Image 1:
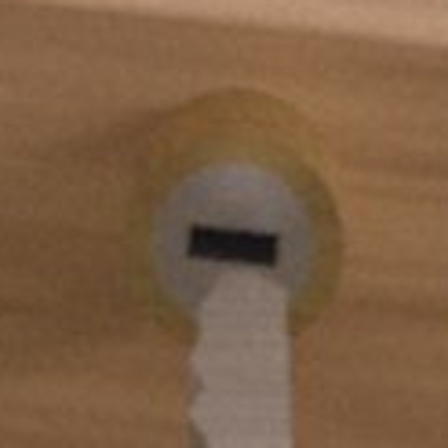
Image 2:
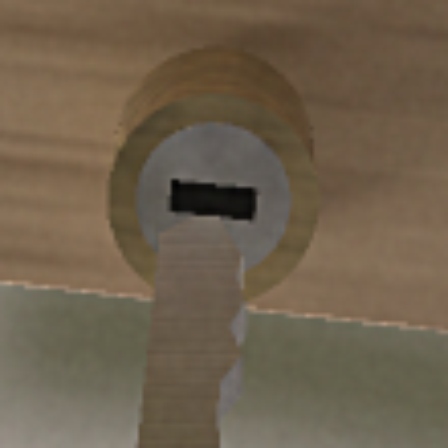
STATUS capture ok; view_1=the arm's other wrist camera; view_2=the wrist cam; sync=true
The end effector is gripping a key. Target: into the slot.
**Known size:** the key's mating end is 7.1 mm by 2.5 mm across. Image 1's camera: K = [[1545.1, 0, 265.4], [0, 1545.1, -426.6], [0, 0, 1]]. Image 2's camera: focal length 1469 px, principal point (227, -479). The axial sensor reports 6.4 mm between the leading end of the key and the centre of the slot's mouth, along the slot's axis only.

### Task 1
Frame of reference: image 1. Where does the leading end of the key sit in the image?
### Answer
(237, 287)
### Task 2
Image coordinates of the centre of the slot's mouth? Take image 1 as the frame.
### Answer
(232, 245)
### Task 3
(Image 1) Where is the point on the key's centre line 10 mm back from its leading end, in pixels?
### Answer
(235, 354)
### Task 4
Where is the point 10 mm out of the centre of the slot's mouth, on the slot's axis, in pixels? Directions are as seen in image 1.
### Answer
(230, 304)
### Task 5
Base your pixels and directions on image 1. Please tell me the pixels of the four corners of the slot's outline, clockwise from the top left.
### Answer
(189, 223), (280, 233), (276, 267), (185, 257)
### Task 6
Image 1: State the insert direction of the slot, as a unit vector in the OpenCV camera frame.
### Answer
[0.00, 0.00, 1.00]
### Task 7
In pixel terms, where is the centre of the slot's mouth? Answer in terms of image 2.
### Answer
(213, 200)
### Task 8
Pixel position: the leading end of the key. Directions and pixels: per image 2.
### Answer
(206, 231)
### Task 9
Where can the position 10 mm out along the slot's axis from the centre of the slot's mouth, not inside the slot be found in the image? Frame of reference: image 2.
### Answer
(211, 259)
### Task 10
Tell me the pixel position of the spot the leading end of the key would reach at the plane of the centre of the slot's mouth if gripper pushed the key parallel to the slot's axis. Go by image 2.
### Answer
(207, 195)
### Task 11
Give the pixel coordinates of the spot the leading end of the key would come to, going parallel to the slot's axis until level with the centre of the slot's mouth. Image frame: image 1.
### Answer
(239, 250)
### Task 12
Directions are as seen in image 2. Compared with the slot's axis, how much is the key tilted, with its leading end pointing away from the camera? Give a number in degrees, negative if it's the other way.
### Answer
0
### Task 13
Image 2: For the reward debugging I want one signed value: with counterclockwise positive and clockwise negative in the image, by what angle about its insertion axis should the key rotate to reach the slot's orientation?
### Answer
-6°
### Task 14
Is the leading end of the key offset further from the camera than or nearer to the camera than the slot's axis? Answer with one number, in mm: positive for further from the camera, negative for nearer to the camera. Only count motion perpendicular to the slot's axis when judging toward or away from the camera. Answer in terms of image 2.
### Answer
0
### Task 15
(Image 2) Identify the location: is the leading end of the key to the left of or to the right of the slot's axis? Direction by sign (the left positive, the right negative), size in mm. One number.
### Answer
+1
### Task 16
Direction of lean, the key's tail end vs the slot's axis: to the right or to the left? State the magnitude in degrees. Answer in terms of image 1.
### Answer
0°
